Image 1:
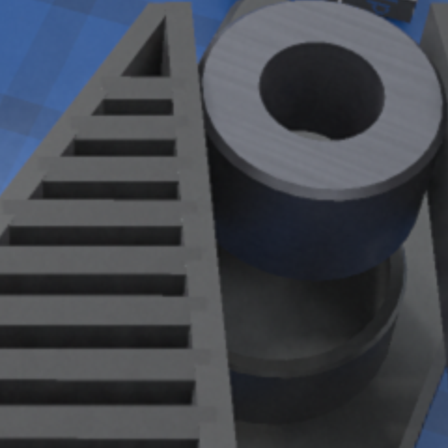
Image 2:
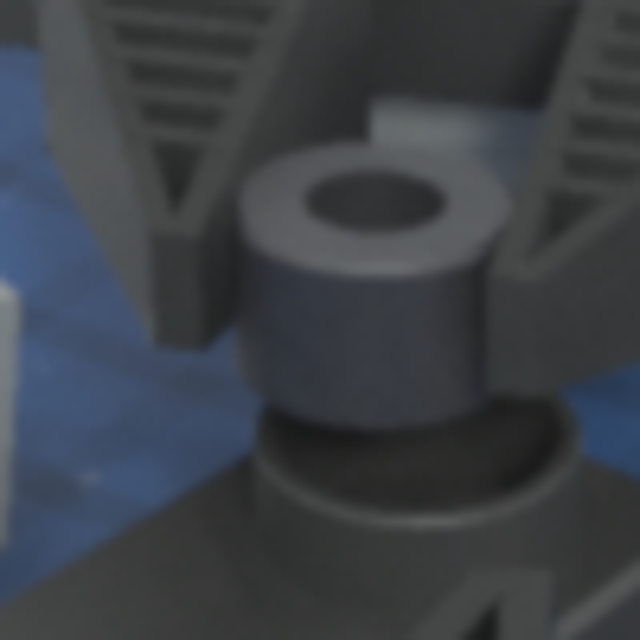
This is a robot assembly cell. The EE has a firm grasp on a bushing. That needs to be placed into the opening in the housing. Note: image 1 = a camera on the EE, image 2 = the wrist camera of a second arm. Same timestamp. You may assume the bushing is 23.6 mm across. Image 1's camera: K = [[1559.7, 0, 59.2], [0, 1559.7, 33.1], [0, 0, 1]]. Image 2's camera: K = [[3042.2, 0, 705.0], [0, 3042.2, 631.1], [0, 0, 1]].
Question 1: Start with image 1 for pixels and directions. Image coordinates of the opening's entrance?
(268, 253)
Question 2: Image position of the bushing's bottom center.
(302, 178)
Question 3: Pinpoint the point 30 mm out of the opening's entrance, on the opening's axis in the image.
(302, 61)
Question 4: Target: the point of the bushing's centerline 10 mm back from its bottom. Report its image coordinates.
(315, 119)
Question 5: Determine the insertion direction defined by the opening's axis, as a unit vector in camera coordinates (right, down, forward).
[0.00, 0.67, 0.74]
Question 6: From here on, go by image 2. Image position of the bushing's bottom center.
(375, 357)
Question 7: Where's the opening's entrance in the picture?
(418, 429)
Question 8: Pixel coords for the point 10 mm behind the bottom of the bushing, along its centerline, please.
(375, 250)
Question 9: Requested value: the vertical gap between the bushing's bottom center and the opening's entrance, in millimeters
8.6
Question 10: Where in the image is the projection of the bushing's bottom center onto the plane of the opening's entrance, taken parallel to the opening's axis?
(377, 443)
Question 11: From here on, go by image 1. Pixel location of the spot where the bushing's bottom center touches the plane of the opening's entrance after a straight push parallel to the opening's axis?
(293, 228)
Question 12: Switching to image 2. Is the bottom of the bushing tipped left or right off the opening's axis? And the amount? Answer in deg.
1 degree left
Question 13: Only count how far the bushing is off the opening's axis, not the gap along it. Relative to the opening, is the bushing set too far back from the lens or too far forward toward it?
Too far forward toward the lens, 2.3 mm.
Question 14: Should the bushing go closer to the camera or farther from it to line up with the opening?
Farther
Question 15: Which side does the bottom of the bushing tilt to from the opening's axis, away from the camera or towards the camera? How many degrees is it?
2 degrees towards
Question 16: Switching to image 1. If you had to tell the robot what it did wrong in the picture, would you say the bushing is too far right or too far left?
I'd say it's too far right.
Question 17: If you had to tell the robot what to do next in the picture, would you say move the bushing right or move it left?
I'd say move it left.
